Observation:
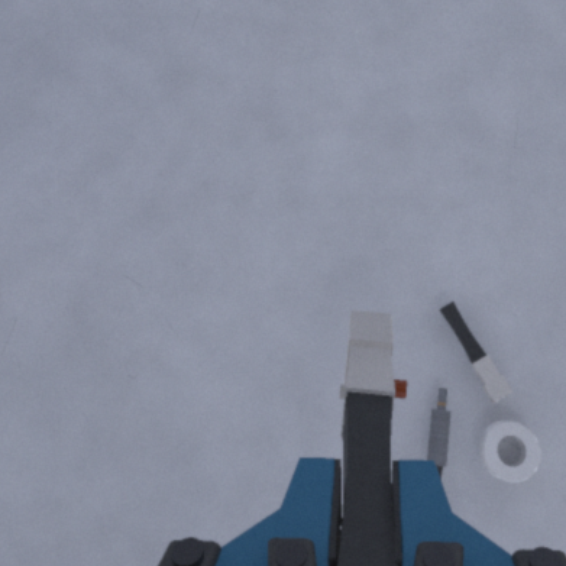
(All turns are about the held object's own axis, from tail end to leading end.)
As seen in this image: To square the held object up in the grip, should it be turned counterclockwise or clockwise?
counterclockwise
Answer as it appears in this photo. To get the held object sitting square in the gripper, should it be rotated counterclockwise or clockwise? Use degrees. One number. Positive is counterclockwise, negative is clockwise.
5
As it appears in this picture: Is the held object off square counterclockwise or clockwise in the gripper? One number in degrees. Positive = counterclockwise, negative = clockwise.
-5
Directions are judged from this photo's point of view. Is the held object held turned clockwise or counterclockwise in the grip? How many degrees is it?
clockwise, 5°
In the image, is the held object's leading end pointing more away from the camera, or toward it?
away
